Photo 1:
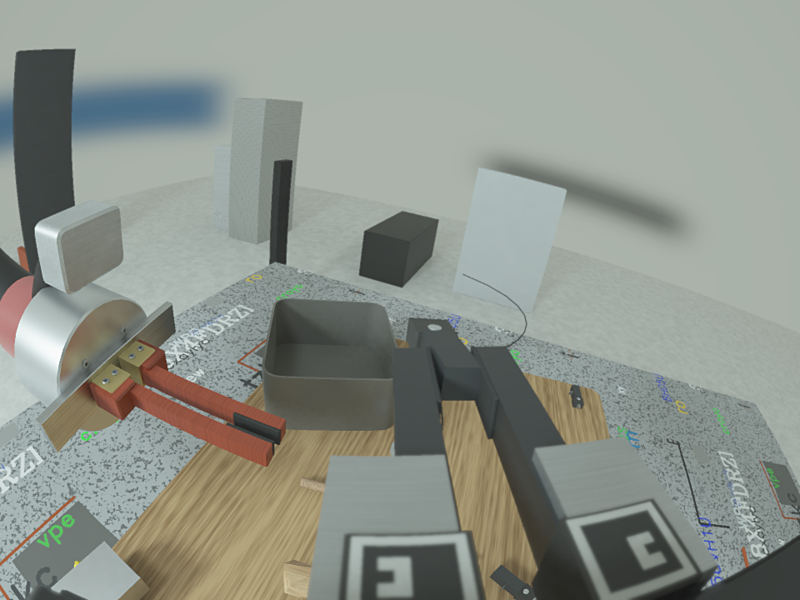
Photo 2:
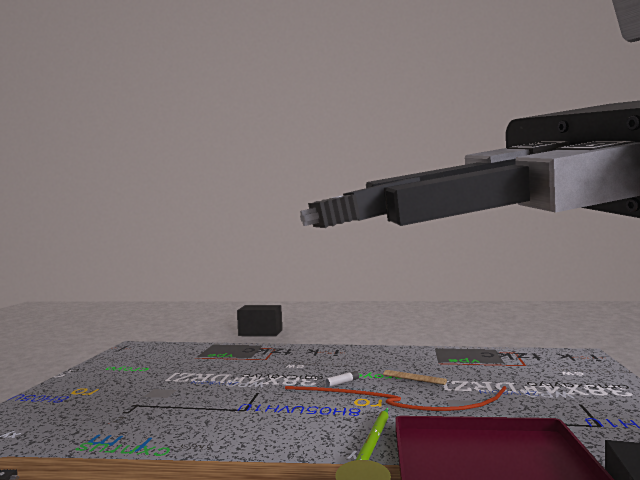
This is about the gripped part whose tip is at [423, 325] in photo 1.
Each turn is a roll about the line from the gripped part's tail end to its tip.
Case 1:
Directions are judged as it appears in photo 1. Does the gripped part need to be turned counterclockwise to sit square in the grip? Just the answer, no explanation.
Yes
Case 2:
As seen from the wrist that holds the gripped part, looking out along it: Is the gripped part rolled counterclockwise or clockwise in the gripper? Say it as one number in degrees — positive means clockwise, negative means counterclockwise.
7
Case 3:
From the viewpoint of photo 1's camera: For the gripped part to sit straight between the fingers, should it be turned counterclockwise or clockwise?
Counterclockwise
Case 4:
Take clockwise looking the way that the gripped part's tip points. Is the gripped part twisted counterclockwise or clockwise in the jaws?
Clockwise
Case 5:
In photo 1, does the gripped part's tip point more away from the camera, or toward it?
Away
